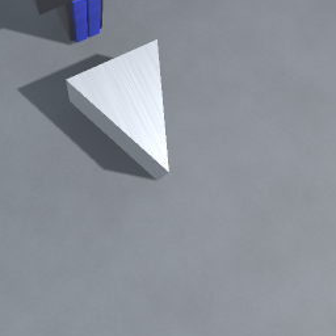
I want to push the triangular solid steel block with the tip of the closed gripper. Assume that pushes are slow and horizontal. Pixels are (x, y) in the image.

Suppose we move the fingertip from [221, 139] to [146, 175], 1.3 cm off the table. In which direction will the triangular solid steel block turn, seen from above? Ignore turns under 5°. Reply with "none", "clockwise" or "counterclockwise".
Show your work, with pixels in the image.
In the image, it goes mostly left.
The center of mass is at [127, 106].
The push's line passes below the center of mass.
Pushing left, below the center of mass, turns it clockwise.
Answer: clockwise
